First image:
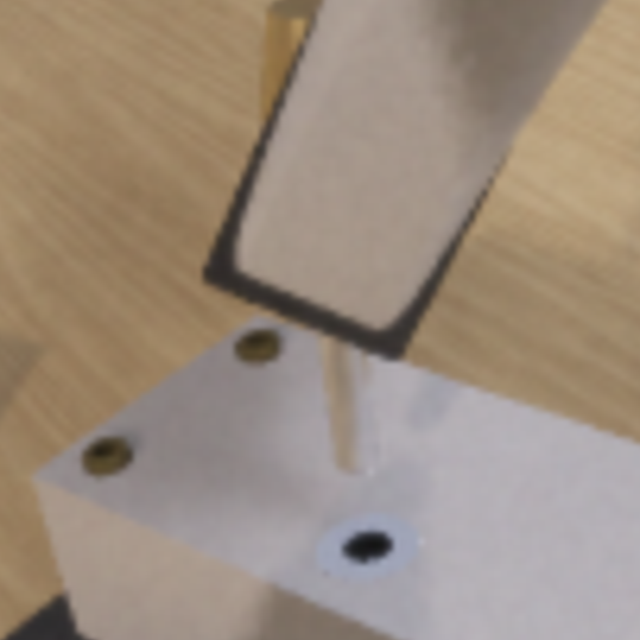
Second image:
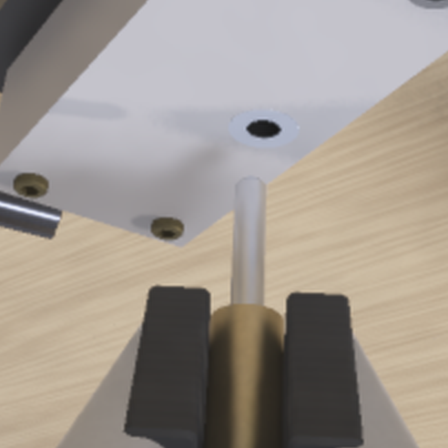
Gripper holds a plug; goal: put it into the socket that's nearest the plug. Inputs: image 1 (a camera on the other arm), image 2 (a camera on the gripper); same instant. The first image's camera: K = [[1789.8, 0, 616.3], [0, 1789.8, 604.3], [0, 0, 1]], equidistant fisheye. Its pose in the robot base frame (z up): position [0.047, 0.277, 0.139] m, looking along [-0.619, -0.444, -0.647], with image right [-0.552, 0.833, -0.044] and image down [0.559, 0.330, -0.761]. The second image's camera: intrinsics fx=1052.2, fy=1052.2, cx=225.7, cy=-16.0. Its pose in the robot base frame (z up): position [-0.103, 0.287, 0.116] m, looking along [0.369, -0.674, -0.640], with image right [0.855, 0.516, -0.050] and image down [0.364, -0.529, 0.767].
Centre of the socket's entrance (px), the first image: (368, 546)
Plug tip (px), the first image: (357, 465)
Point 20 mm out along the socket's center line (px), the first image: (337, 355)
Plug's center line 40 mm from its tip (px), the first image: (307, 33)
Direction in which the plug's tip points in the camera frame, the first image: [0.01, 0.76, 0.65]
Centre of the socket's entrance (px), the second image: (263, 128)
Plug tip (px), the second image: (251, 182)
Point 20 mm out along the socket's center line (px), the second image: (259, 273)
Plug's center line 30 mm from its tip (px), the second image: (243, 427)
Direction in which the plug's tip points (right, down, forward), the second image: [0.04, -0.75, 0.66]
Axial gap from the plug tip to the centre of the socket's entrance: 8 mm
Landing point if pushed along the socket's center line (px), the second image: (253, 128)
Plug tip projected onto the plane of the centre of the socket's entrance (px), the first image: (369, 537)
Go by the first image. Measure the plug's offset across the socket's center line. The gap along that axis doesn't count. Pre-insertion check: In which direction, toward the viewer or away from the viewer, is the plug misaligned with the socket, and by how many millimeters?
Away from the viewer, 1 mm
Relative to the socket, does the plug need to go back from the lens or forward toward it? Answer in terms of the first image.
Forward toward the lens, 1 mm.
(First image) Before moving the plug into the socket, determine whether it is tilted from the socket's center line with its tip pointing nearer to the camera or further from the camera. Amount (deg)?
Further, 1 degree
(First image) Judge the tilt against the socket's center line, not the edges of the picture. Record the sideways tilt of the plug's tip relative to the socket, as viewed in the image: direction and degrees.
Left, 2°
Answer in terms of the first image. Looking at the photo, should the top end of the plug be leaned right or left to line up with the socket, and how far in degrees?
Left, 2°
